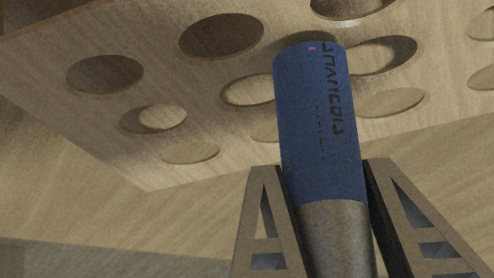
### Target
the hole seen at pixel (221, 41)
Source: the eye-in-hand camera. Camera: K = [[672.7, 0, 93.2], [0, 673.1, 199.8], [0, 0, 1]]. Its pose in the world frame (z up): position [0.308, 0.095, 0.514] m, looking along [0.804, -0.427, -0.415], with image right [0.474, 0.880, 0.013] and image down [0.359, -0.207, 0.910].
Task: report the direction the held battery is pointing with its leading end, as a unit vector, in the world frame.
[-0.05, 0.05, -1.00]

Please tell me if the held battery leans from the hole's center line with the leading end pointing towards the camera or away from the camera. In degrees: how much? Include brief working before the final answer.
If it were straight, the held battery would be seen about 62° from end-on
It's seen about 59° from end-on
Its rear end leans 62 - 59 = 3° towards the camera, so its leading end points away from the camera
=> away, 3°

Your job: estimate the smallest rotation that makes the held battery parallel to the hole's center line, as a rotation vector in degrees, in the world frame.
[-3, 3, 0]

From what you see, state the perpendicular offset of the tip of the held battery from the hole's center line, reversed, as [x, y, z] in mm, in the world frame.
[-11.7, -13.9, 1.2]

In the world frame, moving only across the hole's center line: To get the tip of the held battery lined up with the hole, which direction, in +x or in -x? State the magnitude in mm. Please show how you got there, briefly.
Move right ≈ -15.7 mm, along [0.17, 0.99, -0.02]
Move away from the camera ≈ -9.2 mm, along [0.98, -0.17, -0.10]
x: -15.7 × 0.17 + -9.2 × 0.98 = -11.7 mm
=> -x, 11.7 mm

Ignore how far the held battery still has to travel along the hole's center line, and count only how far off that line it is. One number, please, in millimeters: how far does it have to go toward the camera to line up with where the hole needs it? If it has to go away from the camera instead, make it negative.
+9.2 mm

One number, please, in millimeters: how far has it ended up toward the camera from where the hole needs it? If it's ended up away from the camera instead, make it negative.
-9.2 mm

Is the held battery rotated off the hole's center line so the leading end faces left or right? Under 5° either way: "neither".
neither
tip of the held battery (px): [308, 59]
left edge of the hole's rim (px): [179, 51]
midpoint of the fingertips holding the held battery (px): [317, 169]
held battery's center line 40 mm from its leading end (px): [331, 252]
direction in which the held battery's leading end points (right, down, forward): [0.01, -0.94, 0.35]
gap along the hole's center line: 2.8 mm
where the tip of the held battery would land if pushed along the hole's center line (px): [305, 47]
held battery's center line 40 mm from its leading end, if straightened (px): [345, 253]
